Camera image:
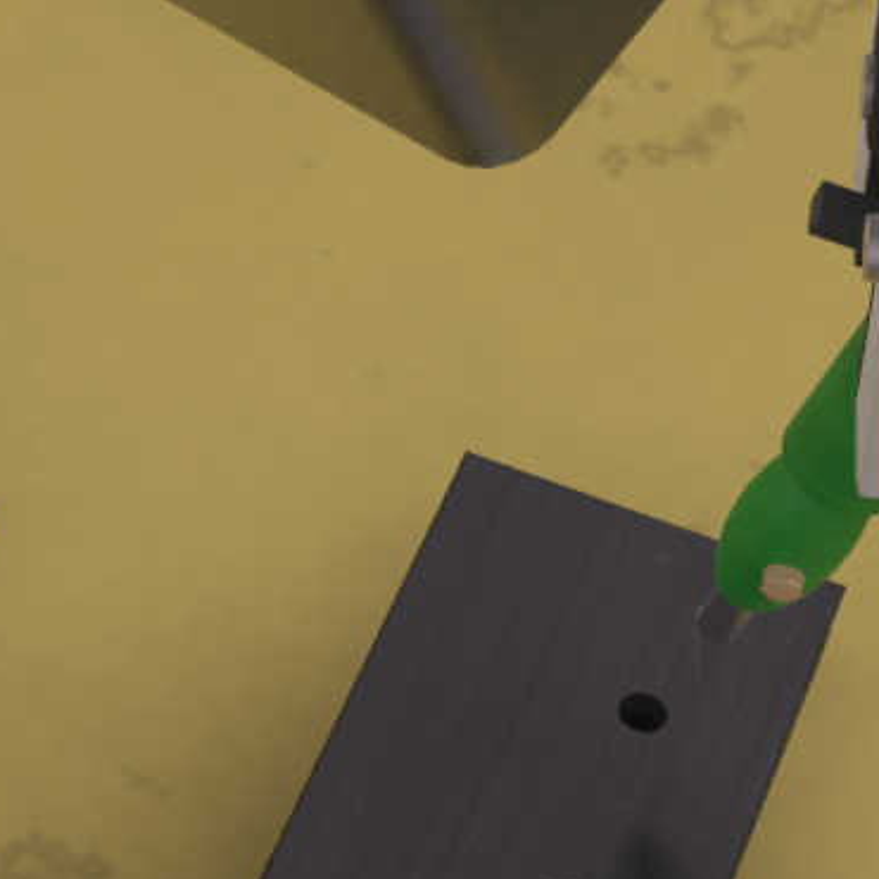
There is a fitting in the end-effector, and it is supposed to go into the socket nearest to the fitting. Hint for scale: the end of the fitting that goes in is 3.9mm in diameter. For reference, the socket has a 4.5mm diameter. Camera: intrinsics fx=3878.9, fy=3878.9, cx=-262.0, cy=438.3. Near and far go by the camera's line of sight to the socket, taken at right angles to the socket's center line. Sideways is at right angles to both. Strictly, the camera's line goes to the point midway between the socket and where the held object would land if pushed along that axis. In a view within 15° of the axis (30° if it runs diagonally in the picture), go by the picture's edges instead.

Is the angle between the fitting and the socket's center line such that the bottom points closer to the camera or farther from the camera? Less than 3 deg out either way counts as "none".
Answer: none

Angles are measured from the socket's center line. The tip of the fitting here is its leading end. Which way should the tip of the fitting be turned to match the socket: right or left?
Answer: Right

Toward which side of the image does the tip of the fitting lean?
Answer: Left

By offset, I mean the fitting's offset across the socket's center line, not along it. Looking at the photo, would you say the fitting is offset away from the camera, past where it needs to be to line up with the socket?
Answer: No

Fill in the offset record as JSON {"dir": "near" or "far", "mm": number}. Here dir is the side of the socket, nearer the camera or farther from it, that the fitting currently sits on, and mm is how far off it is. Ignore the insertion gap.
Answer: {"dir": "near", "mm": 2}
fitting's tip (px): [716, 624]
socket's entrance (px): [642, 712]
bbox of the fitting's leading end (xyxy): [694, 605, 737, 643]
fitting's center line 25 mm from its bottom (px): [836, 470]
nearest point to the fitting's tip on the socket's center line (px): [678, 595]
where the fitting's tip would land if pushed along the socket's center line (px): [679, 741]
